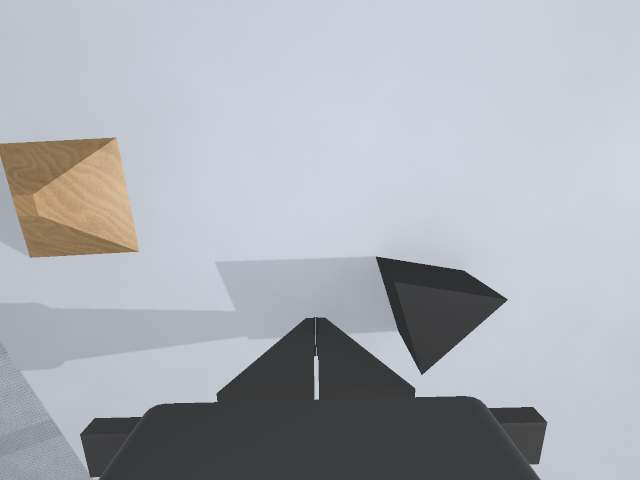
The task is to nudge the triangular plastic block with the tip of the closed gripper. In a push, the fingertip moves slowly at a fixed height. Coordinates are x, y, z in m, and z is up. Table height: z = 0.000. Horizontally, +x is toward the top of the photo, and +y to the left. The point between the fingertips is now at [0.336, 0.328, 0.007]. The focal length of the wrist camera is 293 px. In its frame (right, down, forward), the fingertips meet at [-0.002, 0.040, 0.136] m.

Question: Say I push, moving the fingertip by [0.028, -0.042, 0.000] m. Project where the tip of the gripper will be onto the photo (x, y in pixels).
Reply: [410, 268]

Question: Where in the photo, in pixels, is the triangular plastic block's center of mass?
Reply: [425, 301]

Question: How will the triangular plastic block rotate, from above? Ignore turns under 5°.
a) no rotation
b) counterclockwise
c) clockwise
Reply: c

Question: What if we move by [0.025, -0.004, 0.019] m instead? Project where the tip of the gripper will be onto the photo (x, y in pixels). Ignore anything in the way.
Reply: [326, 292]

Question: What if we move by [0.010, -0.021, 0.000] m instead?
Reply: [362, 305]
